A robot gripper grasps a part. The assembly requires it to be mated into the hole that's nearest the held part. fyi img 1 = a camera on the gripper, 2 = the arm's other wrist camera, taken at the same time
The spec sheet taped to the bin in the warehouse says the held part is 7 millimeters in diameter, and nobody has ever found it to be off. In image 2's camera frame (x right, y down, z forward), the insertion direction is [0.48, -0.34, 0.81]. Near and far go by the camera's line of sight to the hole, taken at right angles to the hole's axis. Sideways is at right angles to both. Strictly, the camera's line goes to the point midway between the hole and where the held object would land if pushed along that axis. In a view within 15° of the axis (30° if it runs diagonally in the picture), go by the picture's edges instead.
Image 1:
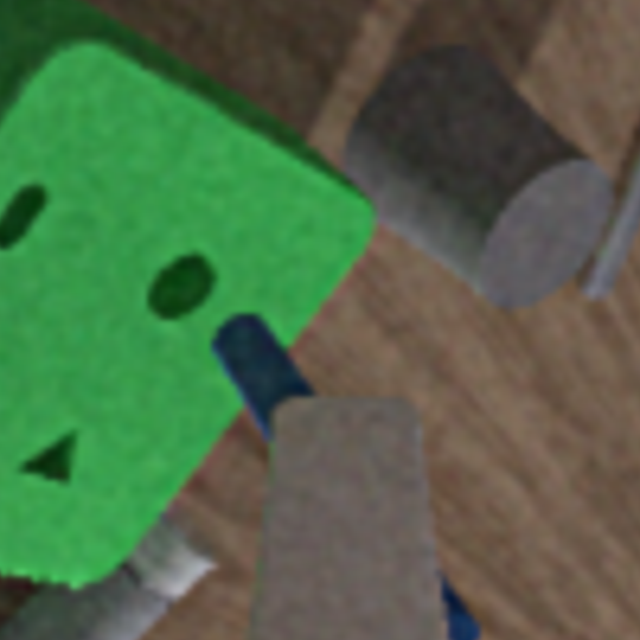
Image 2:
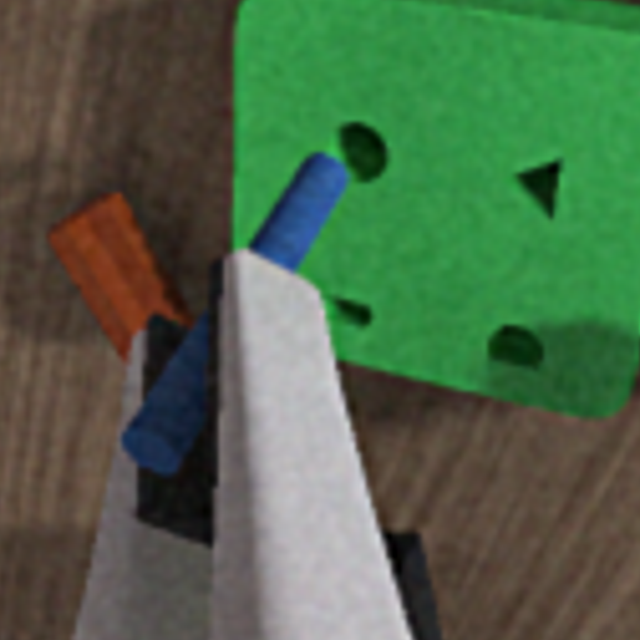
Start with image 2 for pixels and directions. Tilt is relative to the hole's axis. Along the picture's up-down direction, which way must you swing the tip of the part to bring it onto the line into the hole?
Downward

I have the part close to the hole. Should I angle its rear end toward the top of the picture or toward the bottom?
Top
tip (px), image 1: (241, 339)
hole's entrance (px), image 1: (182, 287)
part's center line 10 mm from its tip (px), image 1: (272, 386)
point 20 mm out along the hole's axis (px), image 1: (273, 389)
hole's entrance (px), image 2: (358, 152)
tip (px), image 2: (324, 173)
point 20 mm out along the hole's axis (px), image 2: (306, 201)
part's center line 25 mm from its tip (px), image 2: (251, 291)
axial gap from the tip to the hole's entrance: 11 mm
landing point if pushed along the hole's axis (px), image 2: (353, 147)
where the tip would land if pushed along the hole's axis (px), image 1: (190, 283)
